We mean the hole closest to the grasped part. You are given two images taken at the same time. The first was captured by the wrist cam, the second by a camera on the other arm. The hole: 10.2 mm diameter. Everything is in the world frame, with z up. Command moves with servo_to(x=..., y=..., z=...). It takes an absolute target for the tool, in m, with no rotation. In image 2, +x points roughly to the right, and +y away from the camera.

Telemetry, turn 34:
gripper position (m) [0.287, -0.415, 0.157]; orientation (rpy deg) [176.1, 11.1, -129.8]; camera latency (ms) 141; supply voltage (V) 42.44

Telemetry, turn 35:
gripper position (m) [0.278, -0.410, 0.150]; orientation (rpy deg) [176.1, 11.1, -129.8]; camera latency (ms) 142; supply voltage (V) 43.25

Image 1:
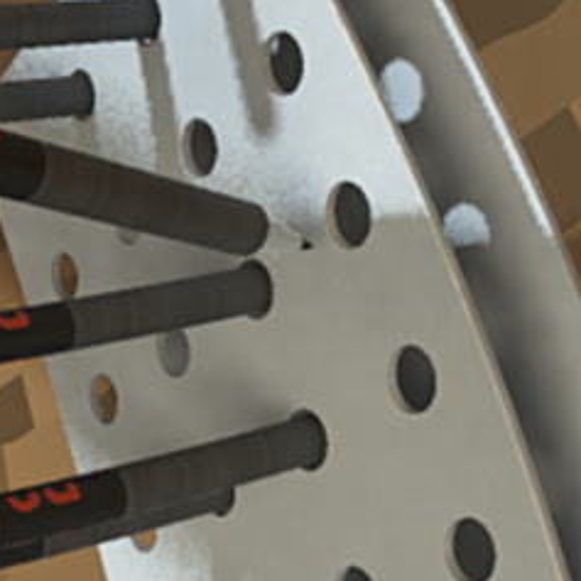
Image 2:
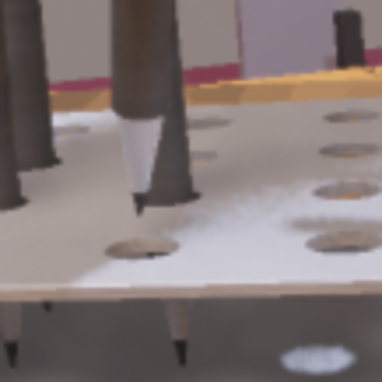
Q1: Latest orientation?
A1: [176.1, 11.1, -129.8]
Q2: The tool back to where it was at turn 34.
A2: servo_to(x=0.287, y=-0.415, z=0.157)
